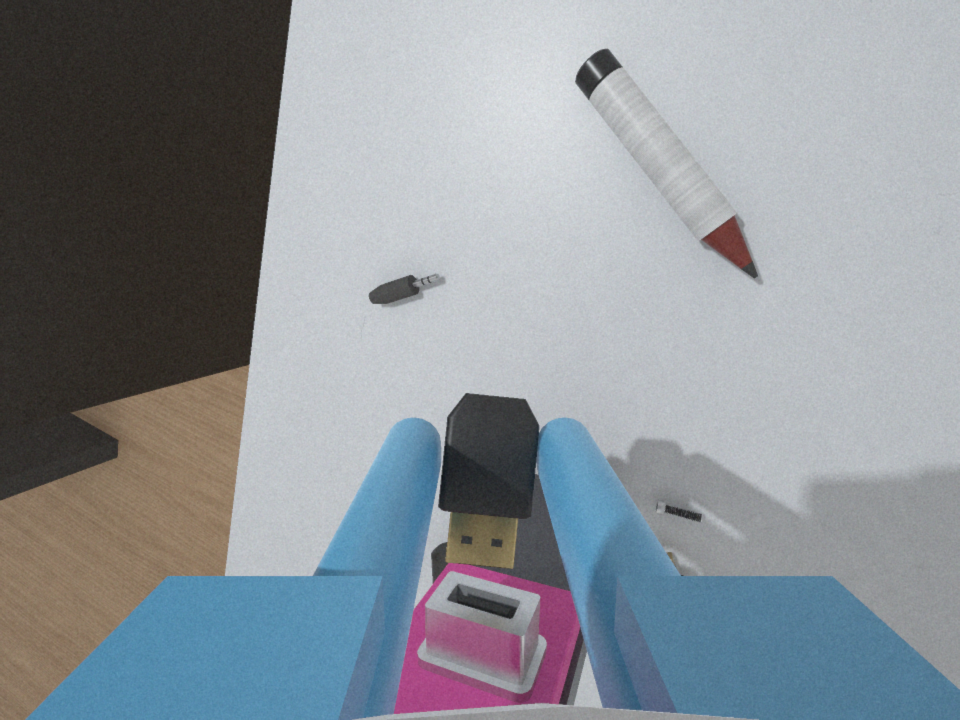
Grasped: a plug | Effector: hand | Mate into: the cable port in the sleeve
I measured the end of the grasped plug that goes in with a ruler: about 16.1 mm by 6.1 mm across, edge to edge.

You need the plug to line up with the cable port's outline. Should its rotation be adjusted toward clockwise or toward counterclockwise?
It should be adjusted toward clockwise.
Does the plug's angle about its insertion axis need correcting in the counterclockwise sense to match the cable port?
No.
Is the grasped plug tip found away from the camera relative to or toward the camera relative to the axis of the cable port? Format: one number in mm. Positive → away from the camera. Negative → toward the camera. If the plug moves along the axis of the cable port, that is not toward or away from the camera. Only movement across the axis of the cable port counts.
3
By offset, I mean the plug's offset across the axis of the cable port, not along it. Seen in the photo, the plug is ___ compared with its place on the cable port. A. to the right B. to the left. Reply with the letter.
B
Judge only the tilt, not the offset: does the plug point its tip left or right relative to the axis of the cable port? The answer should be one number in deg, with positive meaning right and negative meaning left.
-5
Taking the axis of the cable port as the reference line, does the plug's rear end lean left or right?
right
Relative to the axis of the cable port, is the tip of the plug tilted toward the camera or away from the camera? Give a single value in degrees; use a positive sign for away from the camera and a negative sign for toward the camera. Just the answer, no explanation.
-17
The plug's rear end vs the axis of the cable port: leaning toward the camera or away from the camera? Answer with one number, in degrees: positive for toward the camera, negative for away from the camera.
-17
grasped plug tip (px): [479, 561]
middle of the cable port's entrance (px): [483, 600]
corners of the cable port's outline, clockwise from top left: [457, 583], [521, 601], [512, 619], [445, 600]
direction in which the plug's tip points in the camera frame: [-0.10, 0.99, -0.06]
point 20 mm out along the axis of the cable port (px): [484, 525]
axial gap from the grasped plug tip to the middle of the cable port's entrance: 9 mm
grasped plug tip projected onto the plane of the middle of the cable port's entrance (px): [478, 593]
